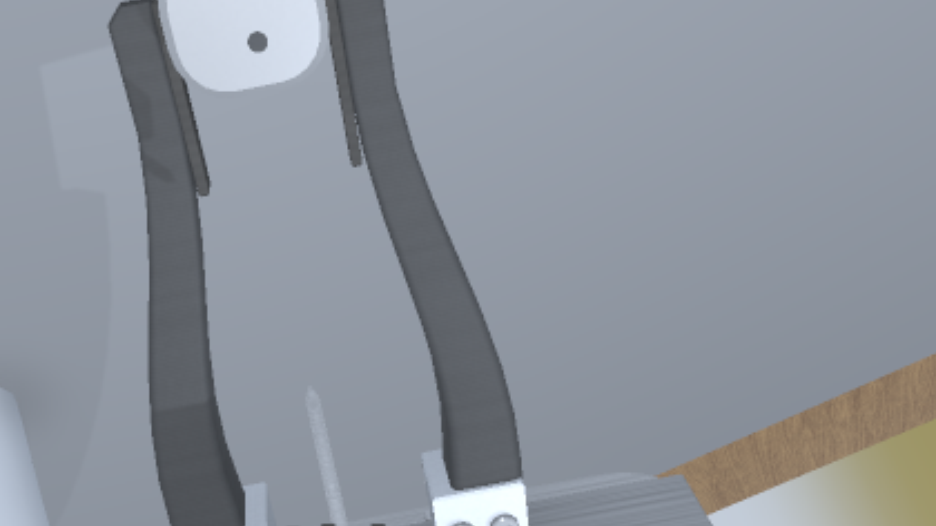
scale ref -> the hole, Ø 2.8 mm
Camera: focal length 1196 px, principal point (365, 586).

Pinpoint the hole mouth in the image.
(257, 42)
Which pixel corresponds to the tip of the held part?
(309, 386)
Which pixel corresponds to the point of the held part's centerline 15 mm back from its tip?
(324, 453)
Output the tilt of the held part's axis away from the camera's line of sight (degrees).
37
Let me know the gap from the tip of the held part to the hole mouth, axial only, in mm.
29.0
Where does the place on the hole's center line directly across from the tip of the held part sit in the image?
(263, 111)
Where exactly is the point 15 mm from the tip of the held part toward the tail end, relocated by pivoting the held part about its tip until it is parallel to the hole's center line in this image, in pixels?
(316, 444)
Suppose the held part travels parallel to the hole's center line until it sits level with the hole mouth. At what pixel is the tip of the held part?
(299, 293)
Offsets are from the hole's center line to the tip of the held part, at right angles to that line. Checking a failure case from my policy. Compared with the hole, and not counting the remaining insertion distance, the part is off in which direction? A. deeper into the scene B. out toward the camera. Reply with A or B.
A
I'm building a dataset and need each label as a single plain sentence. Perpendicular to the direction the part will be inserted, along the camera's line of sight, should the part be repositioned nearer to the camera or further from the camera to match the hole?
It should be repositioned nearer to the camera.
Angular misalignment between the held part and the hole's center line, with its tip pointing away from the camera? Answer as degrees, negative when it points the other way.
-6
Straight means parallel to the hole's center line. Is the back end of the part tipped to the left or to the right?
right
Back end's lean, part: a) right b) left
a
